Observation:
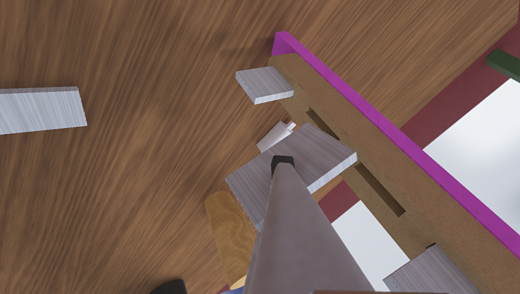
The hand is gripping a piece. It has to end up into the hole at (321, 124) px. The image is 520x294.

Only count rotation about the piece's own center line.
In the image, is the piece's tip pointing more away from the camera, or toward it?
Away
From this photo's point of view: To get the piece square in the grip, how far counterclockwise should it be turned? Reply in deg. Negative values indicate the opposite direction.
-21
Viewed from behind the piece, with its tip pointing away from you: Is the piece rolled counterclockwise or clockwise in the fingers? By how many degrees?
21° counterclockwise
